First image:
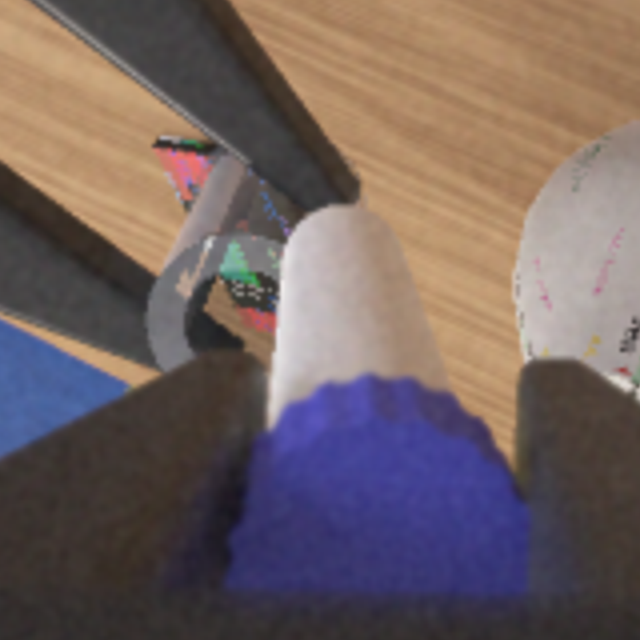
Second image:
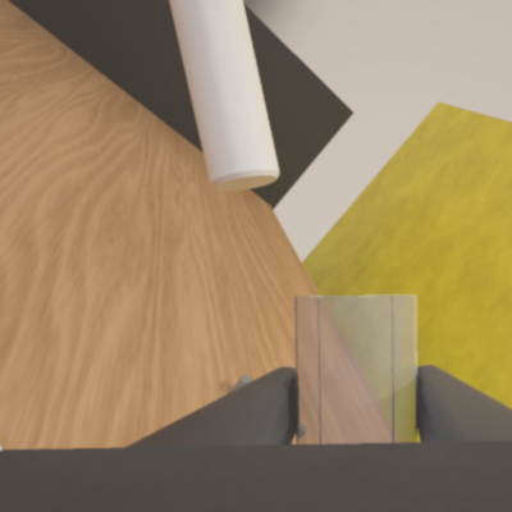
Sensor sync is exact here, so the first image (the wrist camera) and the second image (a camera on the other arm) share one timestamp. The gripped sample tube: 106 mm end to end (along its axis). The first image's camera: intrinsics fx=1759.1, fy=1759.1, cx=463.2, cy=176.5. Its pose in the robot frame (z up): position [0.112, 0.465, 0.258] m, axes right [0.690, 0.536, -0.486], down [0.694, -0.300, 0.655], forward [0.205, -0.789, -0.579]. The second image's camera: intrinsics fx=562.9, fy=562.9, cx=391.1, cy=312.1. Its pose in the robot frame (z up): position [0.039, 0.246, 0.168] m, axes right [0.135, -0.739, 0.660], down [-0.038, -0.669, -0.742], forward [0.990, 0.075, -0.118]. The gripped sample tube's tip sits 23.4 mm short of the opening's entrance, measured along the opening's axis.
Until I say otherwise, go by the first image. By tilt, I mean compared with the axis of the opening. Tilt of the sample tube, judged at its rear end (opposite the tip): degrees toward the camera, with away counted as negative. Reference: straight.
11°
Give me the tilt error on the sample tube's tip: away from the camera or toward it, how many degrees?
Away from the camera, 11°
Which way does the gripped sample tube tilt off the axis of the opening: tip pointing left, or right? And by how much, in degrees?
left, 2°
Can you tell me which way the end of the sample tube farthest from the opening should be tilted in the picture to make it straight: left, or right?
Left
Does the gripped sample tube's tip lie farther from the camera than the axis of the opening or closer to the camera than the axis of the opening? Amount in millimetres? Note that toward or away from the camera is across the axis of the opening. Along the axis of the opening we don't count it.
closer, 20.0 mm
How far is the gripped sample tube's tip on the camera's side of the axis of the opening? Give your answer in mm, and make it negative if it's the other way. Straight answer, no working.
20.0
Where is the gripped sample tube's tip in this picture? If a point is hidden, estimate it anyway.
(343, 264)
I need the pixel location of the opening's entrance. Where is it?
(242, 324)
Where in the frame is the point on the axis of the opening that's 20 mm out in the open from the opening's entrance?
(222, 385)
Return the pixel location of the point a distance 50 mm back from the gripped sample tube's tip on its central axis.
(355, 357)
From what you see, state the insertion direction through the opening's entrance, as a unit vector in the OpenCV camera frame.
[0.00, -0.28, 0.96]
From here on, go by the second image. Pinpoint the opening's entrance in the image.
(355, 295)
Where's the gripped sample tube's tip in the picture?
(246, 183)
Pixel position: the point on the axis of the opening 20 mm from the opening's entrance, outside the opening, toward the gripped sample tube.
(354, 197)
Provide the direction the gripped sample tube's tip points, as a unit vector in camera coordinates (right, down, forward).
[0.20, 0.98, 0.07]
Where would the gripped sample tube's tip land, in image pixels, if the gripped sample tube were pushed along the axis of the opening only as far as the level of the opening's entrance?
(248, 296)
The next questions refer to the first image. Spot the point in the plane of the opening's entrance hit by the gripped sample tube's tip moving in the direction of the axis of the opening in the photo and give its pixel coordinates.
(355, 204)
